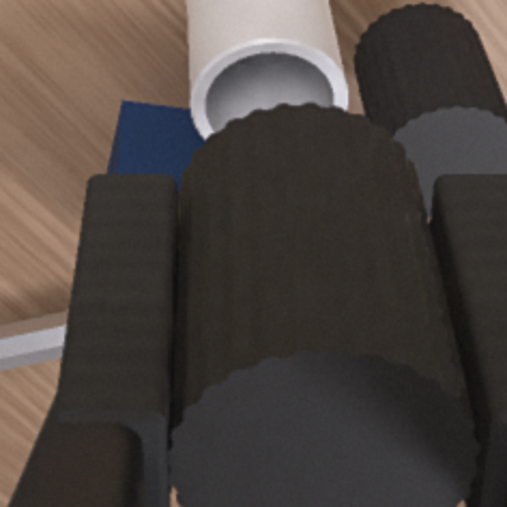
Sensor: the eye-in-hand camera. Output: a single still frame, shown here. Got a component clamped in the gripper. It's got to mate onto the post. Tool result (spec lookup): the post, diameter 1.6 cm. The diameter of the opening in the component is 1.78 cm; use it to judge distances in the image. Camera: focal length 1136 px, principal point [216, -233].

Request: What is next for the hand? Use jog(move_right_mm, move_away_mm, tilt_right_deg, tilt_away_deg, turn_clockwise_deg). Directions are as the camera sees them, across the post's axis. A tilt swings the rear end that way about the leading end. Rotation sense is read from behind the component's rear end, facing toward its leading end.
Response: jog(-1.6, -1.3, 2, 2, 0)
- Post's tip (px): [269, 104]
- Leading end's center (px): [299, 200]
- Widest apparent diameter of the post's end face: 158 px
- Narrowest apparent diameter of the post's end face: 124 px
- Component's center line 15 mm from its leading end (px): [311, 338]
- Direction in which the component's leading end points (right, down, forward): [0.00, -0.38, 0.92]
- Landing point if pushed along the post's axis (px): [286, 112]
